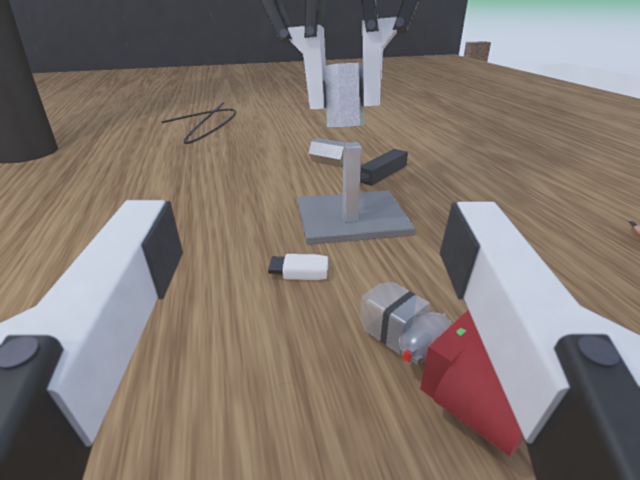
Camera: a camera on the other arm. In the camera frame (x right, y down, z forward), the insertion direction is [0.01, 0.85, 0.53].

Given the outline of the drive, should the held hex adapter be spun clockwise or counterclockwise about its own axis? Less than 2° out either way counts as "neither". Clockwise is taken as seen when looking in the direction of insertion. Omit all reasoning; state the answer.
counterclockwise
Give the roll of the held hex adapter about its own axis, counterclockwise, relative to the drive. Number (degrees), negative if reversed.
-27.0
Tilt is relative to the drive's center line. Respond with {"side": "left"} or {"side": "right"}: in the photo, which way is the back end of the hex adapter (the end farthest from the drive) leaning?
{"side": "left"}
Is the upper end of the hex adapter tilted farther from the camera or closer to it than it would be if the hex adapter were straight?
farther
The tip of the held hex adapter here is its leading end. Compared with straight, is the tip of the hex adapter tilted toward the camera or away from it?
The tip is tilted 12.3° toward the camera.
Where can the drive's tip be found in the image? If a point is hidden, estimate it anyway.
(352, 144)
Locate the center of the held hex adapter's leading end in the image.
(345, 125)
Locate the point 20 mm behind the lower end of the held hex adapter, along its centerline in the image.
(344, 91)
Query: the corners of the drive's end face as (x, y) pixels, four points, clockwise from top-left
(345, 142), (357, 142), (360, 146), (347, 146)
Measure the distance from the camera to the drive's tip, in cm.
25.6 cm
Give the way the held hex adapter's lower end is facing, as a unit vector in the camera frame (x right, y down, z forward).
[0.06, 0.94, 0.33]
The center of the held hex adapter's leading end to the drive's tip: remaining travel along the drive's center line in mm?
12 mm
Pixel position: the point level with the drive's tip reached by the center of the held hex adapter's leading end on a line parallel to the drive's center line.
(345, 144)
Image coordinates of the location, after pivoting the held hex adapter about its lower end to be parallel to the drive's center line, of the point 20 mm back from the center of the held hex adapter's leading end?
(346, 91)
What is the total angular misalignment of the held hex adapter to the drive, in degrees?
12.8
